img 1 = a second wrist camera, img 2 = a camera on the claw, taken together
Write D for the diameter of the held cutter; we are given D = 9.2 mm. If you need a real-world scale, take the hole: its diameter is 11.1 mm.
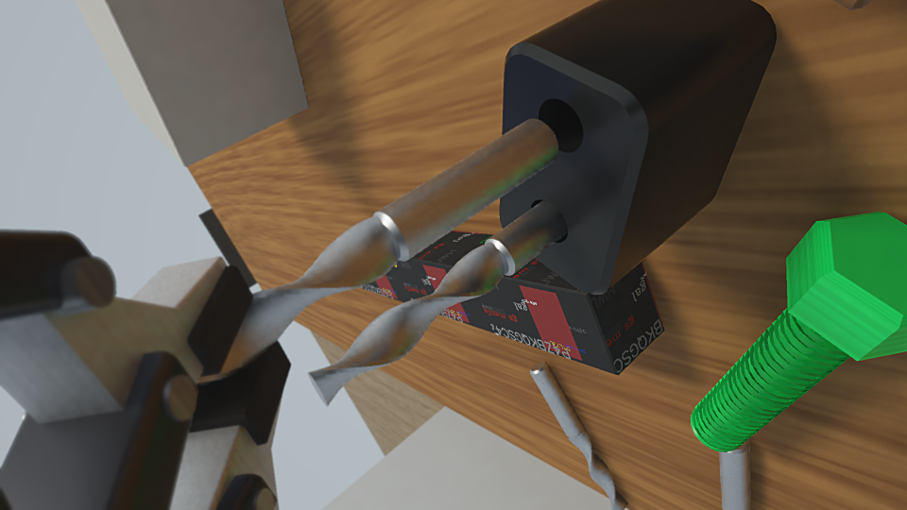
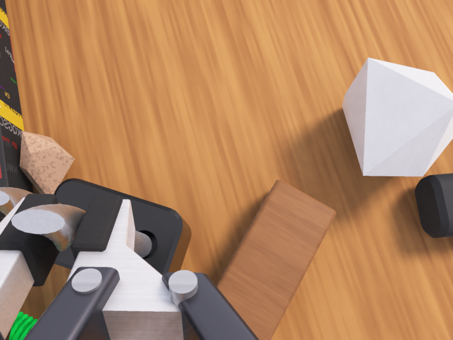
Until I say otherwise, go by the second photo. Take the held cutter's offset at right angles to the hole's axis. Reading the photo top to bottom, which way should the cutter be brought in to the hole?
Toward the top
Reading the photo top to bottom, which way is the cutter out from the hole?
Toward the bottom
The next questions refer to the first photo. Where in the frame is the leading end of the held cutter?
(542, 139)
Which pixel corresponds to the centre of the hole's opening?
(560, 126)
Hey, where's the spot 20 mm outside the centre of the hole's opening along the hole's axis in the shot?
(484, 174)
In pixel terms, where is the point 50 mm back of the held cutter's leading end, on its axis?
(316, 284)
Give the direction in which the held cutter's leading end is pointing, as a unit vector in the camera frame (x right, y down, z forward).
[0.74, -0.52, 0.42]
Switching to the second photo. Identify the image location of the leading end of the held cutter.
(140, 245)
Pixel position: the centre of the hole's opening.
(143, 244)
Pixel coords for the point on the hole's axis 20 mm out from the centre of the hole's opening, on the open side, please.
(131, 241)
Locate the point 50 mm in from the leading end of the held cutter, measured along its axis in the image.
(97, 235)
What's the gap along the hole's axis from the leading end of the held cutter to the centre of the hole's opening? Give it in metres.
0.0057 m
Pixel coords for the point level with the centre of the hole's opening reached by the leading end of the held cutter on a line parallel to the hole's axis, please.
(143, 246)
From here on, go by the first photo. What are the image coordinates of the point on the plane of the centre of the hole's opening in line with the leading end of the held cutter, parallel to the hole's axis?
(563, 126)
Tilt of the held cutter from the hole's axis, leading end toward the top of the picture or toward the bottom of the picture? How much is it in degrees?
0 degrees
